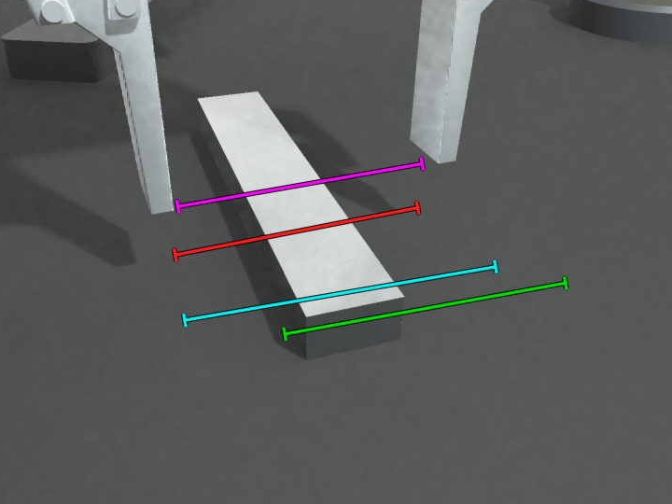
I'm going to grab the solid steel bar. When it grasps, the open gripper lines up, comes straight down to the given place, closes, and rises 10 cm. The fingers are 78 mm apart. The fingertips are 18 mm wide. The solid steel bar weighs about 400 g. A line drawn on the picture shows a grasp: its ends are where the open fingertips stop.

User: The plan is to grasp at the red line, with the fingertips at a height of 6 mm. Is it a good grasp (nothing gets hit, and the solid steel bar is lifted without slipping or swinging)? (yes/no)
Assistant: yes
